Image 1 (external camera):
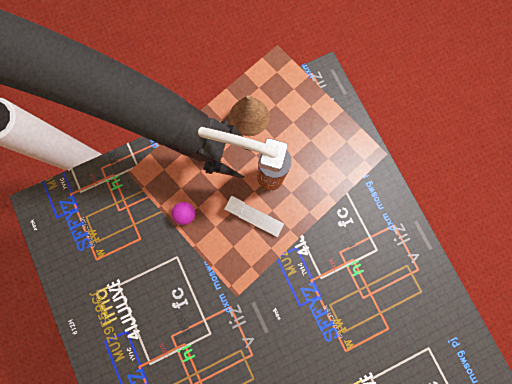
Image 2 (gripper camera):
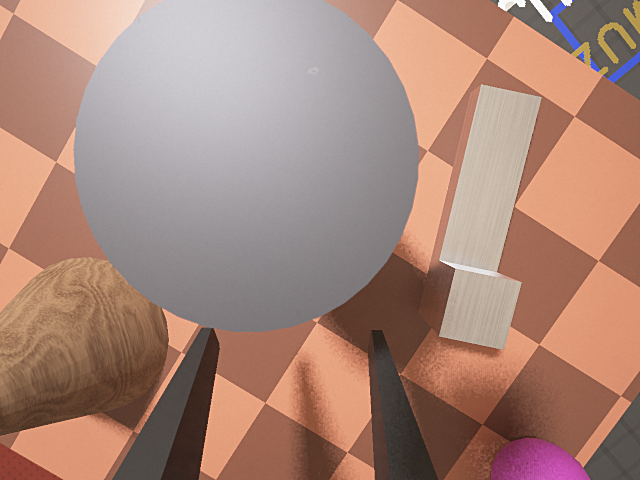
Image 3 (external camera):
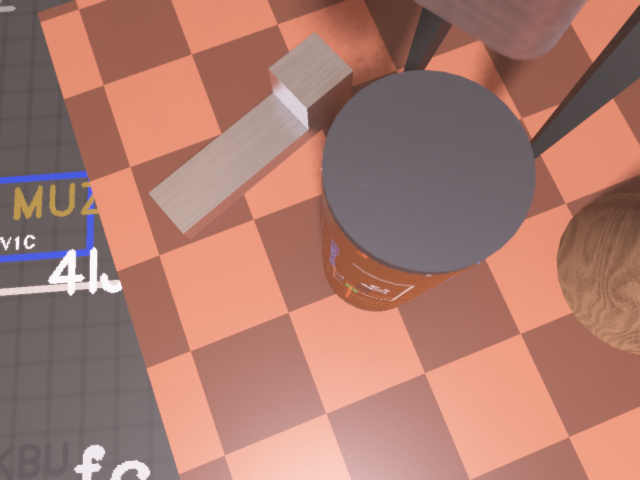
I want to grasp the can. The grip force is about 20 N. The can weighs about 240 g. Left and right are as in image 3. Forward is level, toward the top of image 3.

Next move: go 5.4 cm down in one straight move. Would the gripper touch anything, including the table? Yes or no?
No
